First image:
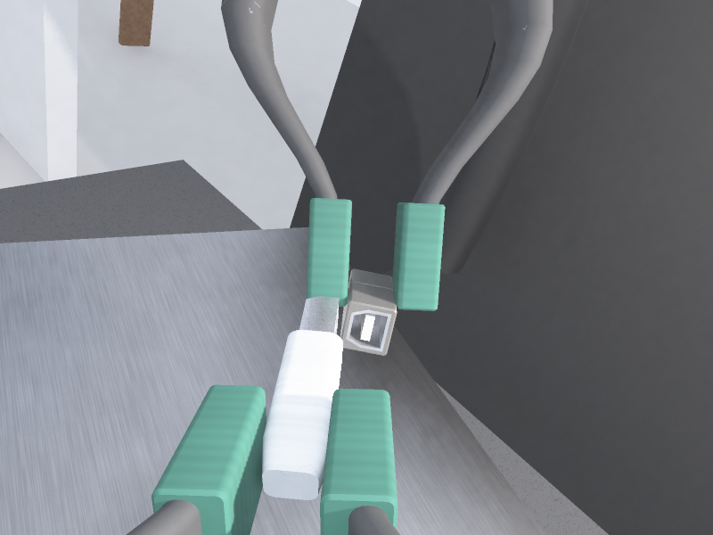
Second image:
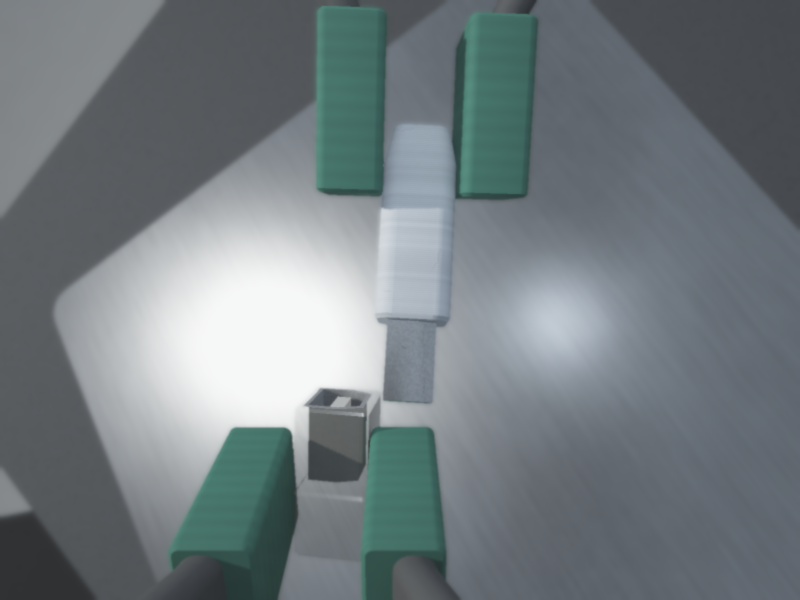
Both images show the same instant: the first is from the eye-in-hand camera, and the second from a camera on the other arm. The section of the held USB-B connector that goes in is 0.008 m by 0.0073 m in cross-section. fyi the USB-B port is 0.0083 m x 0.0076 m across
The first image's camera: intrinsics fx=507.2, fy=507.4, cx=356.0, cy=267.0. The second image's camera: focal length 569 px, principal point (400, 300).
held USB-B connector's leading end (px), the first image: (322, 309)
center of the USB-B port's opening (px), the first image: (367, 329)
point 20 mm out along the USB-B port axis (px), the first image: (367, 374)
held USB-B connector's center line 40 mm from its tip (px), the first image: (292, 471)
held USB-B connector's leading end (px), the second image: (407, 402)
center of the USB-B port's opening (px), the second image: (339, 398)
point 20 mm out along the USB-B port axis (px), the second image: (341, 272)
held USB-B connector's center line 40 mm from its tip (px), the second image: (420, 150)
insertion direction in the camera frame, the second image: [-0.03, 0.99, 0.15]
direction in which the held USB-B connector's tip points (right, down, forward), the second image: [-0.06, 0.98, -0.17]
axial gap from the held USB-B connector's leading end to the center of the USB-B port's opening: 0.0013 m
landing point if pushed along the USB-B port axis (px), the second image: (407, 411)
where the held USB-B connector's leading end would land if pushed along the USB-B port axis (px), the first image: (322, 306)
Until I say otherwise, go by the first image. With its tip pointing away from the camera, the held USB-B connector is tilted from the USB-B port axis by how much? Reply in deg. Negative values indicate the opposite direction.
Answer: -18.3
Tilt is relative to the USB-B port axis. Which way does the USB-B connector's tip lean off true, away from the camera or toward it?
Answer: Toward
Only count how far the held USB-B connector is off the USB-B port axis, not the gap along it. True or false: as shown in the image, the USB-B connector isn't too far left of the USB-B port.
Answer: False
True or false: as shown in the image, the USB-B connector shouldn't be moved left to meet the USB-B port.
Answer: True
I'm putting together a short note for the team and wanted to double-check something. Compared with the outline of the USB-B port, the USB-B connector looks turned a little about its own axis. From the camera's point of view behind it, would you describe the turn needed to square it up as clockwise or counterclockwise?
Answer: Clockwise
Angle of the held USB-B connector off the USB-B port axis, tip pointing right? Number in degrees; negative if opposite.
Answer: 0.9
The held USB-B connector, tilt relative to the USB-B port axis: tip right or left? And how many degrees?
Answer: right, 0.9 degrees
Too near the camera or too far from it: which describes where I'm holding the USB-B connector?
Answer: Too near the camera.
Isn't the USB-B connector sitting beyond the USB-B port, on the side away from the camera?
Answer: No
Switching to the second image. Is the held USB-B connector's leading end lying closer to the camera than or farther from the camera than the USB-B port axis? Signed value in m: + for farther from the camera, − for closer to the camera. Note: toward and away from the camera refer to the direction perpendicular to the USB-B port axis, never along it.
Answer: -0.0054
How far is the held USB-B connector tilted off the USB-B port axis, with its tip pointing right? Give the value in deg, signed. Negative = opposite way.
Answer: -2.4
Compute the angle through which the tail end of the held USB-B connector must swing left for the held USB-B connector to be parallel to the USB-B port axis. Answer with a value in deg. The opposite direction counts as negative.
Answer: 2.4
